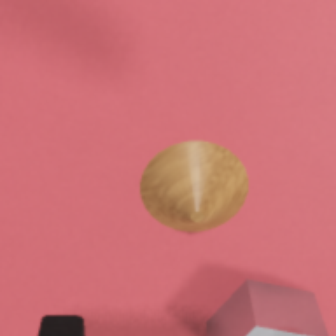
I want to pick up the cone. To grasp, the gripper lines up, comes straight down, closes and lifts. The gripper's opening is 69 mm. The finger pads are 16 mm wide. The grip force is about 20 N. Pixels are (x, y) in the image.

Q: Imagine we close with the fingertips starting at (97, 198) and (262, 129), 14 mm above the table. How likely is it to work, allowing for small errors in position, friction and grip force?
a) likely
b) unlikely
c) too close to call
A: b
